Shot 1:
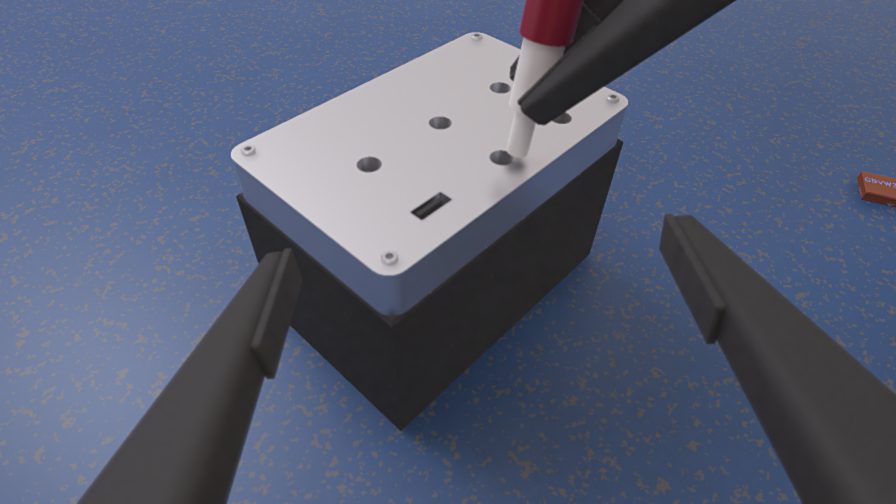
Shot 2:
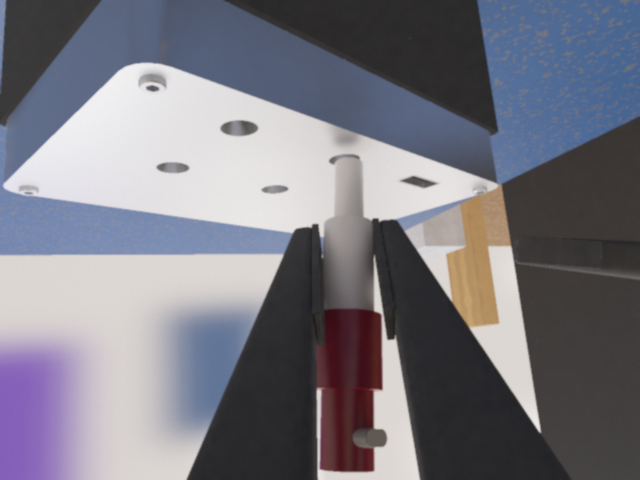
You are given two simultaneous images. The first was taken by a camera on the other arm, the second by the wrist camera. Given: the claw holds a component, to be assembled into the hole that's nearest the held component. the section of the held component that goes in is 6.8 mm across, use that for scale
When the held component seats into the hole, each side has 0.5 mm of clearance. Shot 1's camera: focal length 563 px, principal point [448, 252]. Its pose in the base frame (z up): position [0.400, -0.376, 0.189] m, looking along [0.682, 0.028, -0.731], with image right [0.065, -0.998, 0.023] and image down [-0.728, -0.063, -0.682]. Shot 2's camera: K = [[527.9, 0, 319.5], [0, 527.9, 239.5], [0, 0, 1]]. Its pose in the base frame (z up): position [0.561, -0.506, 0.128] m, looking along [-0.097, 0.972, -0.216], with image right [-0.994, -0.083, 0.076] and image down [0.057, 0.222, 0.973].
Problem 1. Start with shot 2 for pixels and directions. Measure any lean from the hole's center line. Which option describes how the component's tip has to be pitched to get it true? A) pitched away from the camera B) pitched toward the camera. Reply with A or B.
B
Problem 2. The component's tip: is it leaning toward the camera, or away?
away
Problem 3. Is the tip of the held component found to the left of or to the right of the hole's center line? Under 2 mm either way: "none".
none
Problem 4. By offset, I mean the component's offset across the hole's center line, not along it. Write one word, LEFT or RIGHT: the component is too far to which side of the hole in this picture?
RIGHT
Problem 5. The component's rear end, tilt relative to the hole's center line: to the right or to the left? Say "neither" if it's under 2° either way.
Left
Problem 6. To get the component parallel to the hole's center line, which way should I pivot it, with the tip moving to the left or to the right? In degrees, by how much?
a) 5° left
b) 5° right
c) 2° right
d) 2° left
a
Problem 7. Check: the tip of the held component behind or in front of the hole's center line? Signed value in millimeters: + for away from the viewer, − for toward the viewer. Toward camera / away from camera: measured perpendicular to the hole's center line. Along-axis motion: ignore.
-4.4
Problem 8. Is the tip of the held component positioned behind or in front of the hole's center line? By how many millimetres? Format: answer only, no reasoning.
In front, 4.4 mm
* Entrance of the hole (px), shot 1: [501, 157]
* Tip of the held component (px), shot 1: [517, 151]
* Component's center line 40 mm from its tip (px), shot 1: [549, 19]
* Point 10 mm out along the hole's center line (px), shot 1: [504, 130]
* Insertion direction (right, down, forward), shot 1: [-0.02, 0.68, 0.73]
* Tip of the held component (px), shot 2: [349, 163]
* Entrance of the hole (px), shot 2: [344, 159]
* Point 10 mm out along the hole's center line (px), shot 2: [348, 199]
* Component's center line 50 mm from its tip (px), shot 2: [347, 384]
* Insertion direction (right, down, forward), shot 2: [-0.08, -0.97, 0.22]
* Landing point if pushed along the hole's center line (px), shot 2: [348, 152]
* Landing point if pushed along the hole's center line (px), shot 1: [516, 159]
